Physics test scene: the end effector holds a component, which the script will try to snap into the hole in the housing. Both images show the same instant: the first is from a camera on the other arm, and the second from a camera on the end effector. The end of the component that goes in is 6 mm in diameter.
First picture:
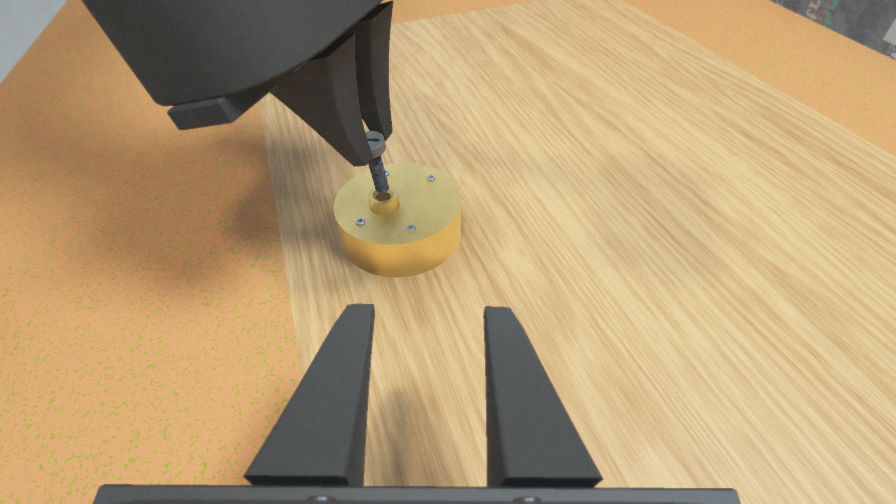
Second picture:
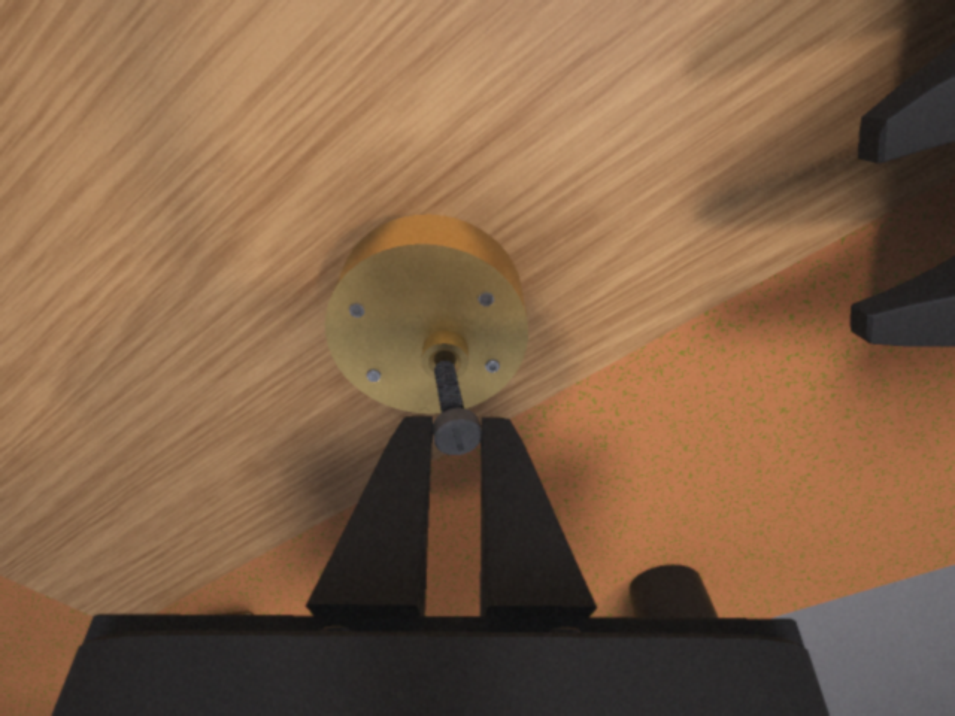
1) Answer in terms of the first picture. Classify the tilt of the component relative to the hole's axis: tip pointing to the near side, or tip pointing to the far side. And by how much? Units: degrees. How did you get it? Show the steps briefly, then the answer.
Tip at x=382, y=188
20 mm back along its center line: x=373, y=154
If it were straight, that would be at x=376, y=149
The difference has a component of 3.8 px to the near side
At about 1.41 px/mm, that's 3.8 / 1.41 = 2.7 mm
Its back end leans asin(2.7 / 20) = 8° that way, so its tip points to the far side
So: far side, 8°
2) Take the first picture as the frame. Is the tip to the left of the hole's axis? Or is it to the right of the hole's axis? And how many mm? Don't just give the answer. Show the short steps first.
Tip at x=382, y=188, hole at x=383, y=194
Gap along the axis ≈ 3.1 mm
Pushed straight in, it lands at x=383, y=194
Its miss has a component of 0.2 px right
Scale that way ≈ 2.31 px/mm
Offset = 0.2 / 2.31 = 0.1 mm
So: right, 0.1 mm
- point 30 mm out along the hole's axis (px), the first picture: x=373, y=134
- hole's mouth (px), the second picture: x=444, y=362
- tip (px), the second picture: x=444, y=369
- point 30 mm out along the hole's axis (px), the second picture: x=440, y=439
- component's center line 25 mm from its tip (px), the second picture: x=457, y=432
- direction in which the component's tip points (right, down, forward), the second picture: [-0.17, -0.58, 0.80]
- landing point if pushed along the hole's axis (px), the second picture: x=444, y=362
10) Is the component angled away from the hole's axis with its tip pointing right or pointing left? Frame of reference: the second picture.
left
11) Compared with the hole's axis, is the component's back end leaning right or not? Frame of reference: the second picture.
yes
